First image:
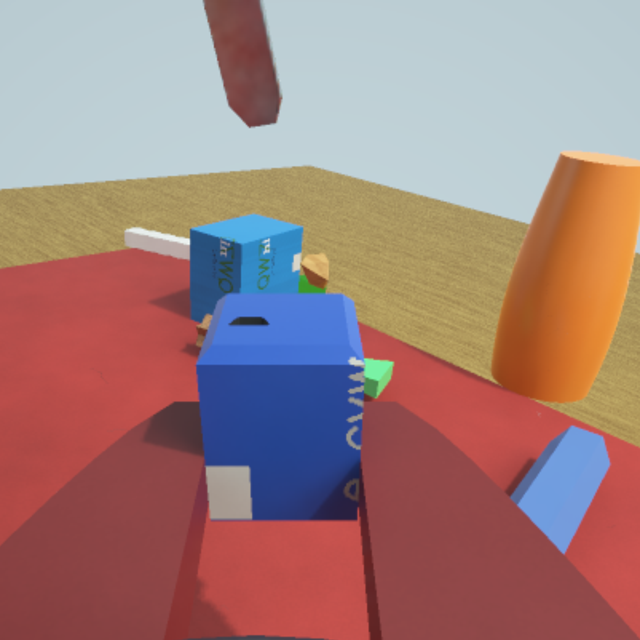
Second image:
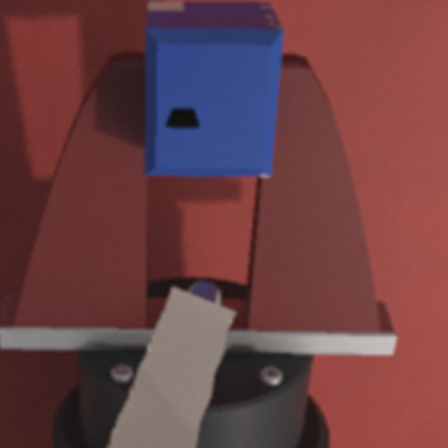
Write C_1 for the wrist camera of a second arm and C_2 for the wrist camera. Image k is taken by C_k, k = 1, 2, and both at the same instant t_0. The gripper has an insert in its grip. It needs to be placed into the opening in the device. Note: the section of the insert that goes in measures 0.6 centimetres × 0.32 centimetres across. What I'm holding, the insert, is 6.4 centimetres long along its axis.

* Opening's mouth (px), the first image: [249, 321]
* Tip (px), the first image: [264, 123]
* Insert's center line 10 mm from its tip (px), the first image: [240, 15]
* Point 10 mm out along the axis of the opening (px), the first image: [246, 257]
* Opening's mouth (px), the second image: [182, 118]
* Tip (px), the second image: [207, 286]
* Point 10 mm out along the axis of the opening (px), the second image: [183, 134]
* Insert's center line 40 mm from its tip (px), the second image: [157, 427]
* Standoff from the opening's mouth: 30 mm
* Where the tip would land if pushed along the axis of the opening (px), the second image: [202, 221]
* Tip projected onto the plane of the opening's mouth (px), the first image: [272, 377]
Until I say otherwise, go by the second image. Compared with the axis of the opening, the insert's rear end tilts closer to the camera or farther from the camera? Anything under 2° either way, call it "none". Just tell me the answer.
Farther
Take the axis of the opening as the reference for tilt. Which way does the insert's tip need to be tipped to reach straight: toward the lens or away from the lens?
Away from the lens, by 3°.
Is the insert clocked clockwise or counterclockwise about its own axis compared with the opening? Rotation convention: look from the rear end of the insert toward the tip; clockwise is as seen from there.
Clockwise
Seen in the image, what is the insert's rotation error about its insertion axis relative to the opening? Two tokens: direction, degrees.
clockwise 18
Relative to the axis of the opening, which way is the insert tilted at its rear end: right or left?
Left
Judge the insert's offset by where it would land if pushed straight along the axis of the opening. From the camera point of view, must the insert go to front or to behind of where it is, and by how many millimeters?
To front, 19 mm
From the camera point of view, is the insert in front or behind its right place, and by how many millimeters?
Behind, 19 mm
